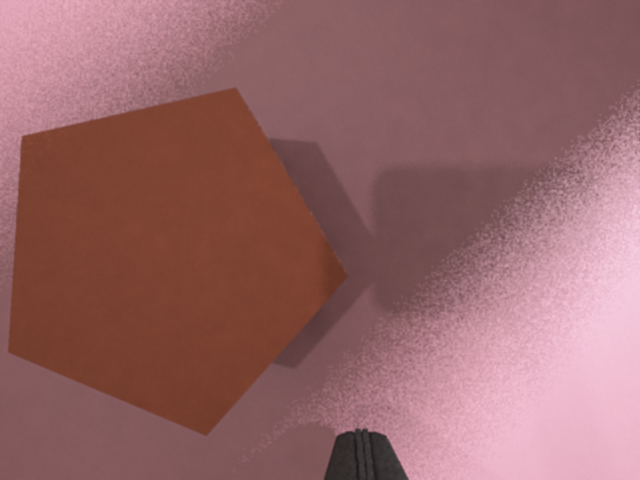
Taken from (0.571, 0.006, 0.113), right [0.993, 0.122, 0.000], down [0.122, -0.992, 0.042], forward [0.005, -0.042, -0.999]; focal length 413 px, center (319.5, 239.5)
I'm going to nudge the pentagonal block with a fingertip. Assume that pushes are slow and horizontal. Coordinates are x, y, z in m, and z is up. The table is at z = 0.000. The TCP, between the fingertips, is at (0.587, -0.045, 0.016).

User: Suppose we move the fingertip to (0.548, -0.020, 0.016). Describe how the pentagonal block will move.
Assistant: It slides, and turns clockwise by about 20° (seen from above).

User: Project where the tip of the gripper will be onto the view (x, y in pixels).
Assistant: (211, 320)
